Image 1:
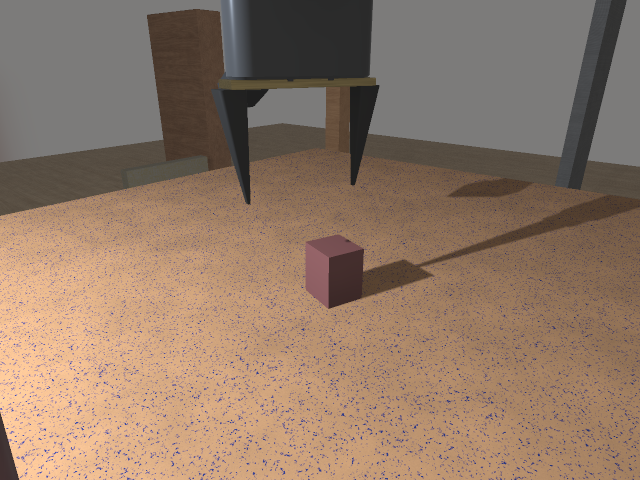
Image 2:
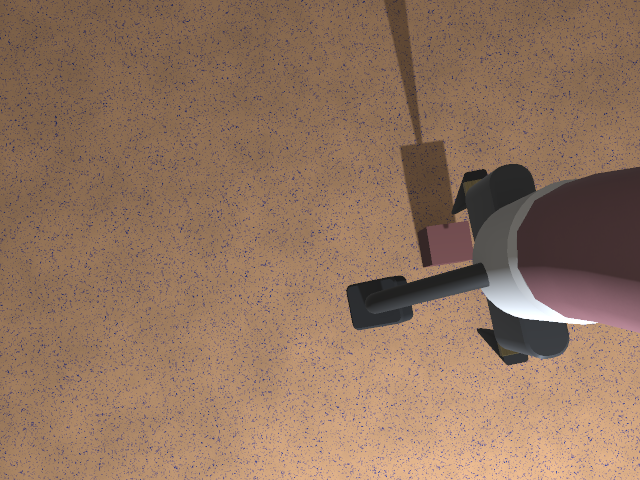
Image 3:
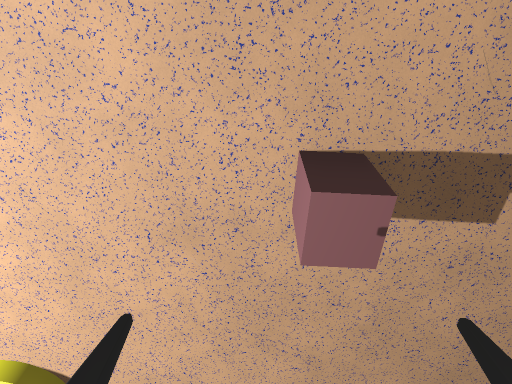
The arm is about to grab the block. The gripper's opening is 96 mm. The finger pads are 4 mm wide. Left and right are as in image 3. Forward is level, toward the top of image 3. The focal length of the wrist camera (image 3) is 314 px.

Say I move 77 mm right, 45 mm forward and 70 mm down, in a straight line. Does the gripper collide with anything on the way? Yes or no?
No
